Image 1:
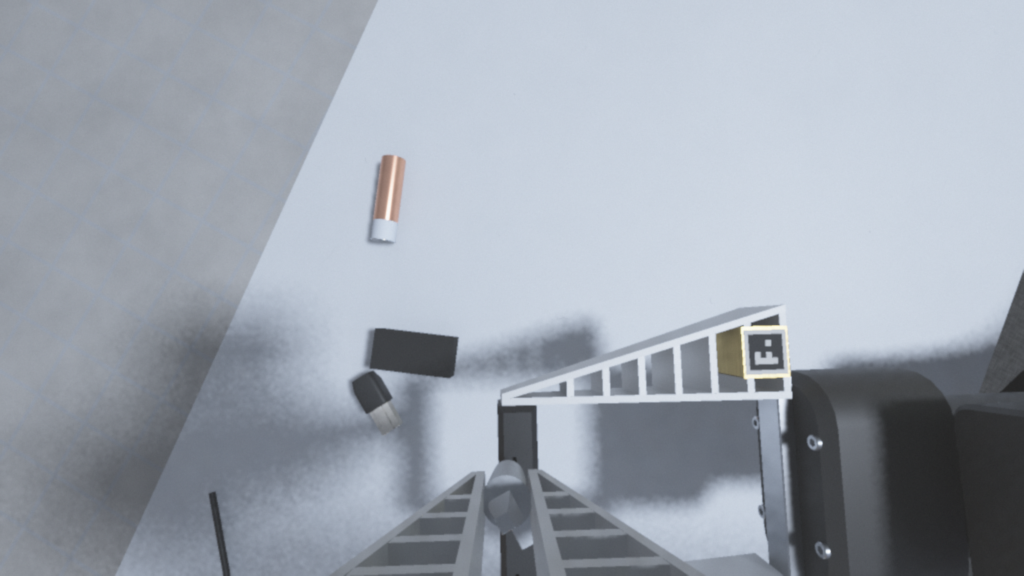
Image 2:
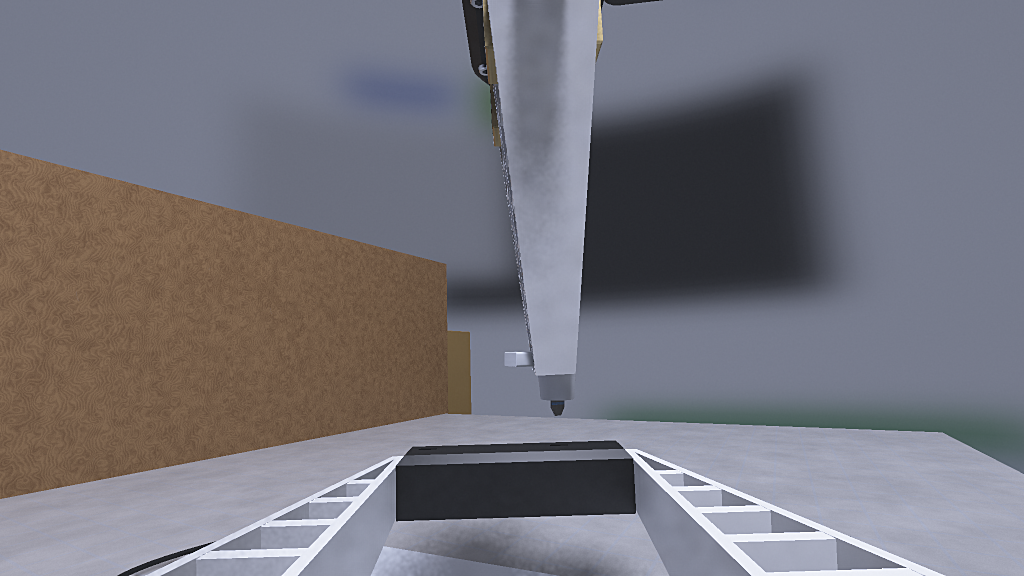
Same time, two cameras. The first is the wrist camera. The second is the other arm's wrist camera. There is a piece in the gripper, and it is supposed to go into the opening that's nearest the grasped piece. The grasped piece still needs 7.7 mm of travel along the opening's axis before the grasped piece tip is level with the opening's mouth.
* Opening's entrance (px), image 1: (514, 464)
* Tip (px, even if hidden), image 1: (508, 471)
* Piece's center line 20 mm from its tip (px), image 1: (507, 494)
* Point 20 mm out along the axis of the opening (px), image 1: (516, 486)
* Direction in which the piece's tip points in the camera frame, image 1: [0.02, 0.09, 1.00]
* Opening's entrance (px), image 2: (558, 445)
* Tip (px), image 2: (557, 415)
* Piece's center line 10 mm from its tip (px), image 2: (556, 380)
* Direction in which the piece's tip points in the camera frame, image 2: [0.01, 0.99, -0.12]
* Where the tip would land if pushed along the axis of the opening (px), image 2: (558, 443)
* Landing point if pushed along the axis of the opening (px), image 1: (508, 464)
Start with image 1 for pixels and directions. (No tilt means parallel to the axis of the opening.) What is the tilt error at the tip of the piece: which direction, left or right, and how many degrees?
Right, 2°
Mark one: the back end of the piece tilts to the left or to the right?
left
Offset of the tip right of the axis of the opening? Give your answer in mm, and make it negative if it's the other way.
-2.0
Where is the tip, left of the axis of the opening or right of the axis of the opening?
Left
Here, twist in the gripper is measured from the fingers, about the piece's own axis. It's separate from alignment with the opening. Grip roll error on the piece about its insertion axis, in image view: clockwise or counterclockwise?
counterclockwise
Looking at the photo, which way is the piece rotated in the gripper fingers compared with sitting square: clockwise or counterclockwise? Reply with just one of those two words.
counterclockwise
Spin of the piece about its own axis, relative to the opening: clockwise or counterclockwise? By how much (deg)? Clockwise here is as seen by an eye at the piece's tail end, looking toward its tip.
27° counterclockwise
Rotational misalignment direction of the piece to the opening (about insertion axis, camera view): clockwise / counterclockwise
counterclockwise
